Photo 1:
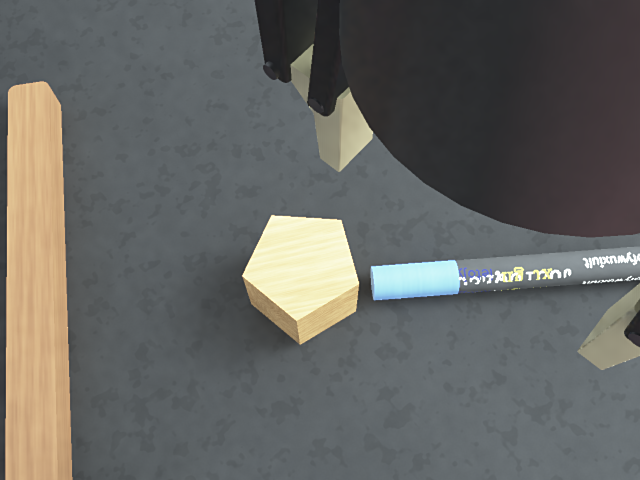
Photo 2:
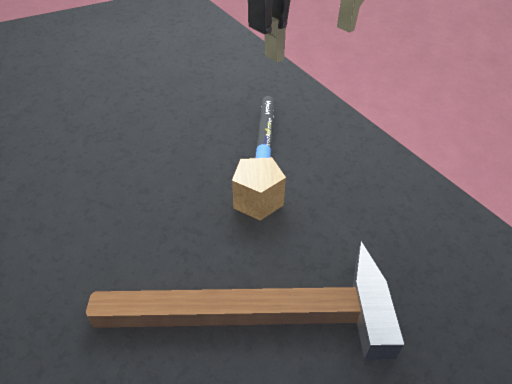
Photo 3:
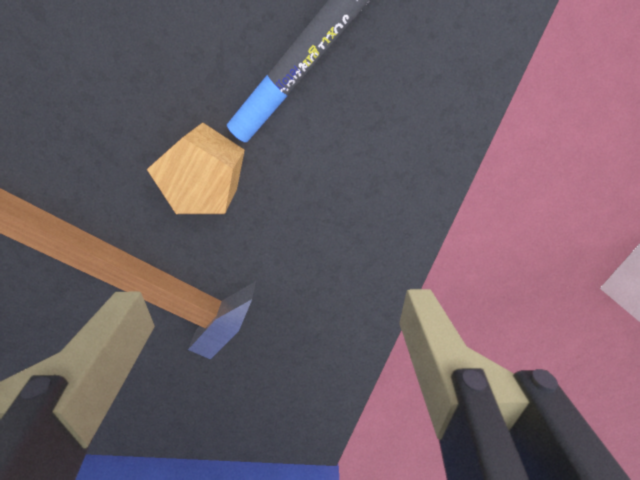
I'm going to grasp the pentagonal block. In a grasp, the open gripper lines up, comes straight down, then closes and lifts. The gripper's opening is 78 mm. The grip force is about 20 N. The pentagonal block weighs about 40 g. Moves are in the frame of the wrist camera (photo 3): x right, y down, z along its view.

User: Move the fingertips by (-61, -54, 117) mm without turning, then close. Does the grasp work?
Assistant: Yes

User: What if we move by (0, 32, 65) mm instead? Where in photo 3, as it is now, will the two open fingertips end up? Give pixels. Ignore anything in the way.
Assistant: (218, 343) and (369, 341)

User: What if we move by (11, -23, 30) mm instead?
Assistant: (217, 236) and (409, 236)

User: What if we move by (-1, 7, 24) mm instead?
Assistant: (179, 314) and (382, 312)

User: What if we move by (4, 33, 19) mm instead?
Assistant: (188, 387) and (399, 383)
